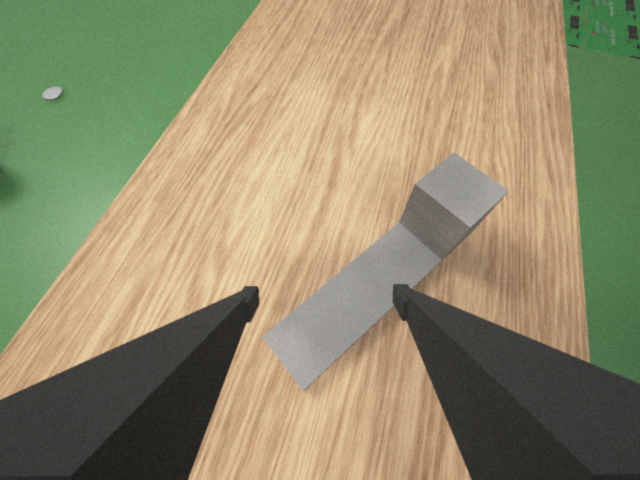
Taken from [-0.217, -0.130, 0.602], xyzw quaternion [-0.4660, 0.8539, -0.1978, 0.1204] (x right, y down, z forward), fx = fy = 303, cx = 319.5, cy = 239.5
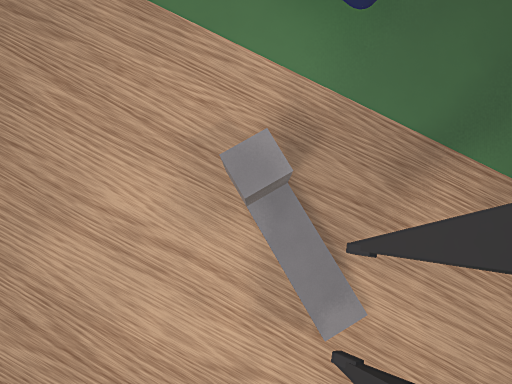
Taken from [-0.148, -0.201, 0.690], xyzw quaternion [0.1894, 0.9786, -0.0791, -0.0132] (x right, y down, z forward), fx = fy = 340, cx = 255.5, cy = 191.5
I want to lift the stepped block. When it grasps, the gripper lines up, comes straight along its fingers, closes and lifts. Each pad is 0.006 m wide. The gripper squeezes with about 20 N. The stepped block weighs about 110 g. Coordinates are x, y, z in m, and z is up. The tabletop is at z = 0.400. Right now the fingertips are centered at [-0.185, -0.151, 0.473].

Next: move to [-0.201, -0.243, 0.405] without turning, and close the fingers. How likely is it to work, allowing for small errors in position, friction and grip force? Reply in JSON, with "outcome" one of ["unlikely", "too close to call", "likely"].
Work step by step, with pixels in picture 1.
Open fingertips: [409, 272] and [494, 271]
Their height above the table: 0.005 m
Way in: a finger hits the stepped block at [404, 282].
Answer: {"outcome": "unlikely"}

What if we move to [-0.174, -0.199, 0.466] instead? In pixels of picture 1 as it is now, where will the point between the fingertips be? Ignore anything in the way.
[394, 230]

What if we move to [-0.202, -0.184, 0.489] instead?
[421, 272]

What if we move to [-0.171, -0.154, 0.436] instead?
[318, 290]

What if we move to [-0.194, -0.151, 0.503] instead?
[341, 292]
